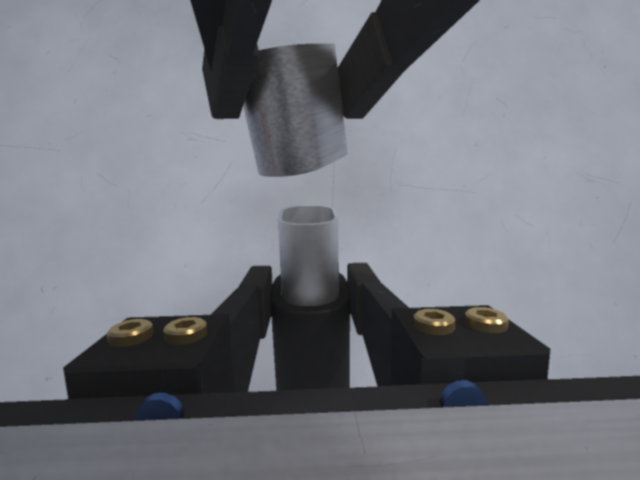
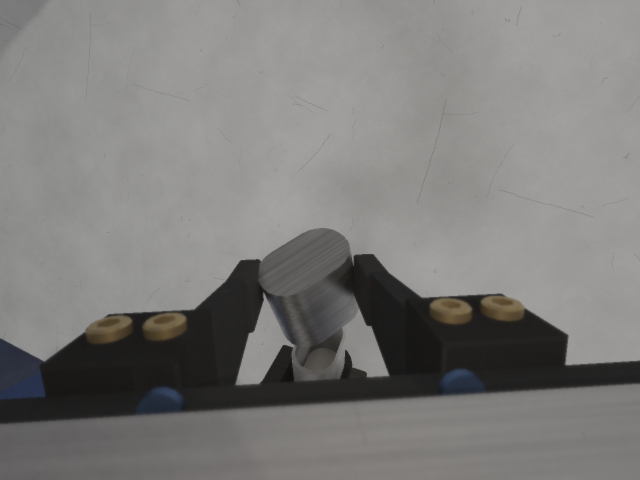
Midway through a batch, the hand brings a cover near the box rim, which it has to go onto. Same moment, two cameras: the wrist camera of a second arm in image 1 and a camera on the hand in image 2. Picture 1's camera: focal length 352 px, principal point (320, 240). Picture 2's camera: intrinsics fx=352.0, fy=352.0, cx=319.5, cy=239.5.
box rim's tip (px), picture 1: (308, 213)
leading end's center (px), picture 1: (304, 162)
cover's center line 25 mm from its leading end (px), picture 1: (289, 70)
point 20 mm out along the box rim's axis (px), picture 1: (306, 145)
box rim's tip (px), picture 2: (319, 342)
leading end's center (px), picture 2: (320, 312)
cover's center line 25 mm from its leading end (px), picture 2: (306, 268)
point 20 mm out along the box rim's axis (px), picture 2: (319, 310)
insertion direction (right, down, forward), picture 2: [0.01, 0.76, 0.65]
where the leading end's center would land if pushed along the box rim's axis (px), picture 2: (320, 336)
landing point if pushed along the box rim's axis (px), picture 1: (306, 212)

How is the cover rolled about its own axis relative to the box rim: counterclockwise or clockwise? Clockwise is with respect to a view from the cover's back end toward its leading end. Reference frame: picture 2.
clockwise

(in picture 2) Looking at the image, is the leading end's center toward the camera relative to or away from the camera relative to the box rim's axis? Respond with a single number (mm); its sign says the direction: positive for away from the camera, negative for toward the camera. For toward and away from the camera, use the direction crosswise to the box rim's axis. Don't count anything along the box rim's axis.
2.6

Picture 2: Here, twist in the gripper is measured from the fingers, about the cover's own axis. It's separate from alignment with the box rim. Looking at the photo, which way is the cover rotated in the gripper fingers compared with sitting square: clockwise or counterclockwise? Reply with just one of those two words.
counterclockwise

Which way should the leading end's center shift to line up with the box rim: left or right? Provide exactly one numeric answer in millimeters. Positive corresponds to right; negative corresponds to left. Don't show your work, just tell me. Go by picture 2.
-0.4

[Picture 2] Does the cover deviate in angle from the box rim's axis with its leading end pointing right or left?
right

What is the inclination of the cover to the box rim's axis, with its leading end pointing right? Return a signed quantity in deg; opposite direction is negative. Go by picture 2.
10

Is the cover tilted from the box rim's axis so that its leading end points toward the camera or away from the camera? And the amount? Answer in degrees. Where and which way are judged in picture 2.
away, 4 degrees

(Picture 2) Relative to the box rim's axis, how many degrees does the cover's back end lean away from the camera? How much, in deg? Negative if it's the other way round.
-4
